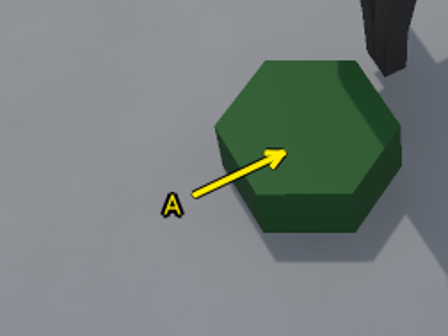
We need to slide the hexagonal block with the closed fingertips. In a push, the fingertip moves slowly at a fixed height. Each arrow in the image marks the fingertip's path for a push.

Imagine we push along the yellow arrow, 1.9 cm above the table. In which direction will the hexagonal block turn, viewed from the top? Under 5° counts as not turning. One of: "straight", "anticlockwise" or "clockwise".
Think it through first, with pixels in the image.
The push goes from [194, 194] to [282, 153].
In the image, it goes mostly right.
The center of mass is at [309, 146]. Projected to the push's height, it's at [308, 137].
The push's line passes through the center of mass.
Pushing right, through the center of mass, slides it with almost no turn.
Answer: straight
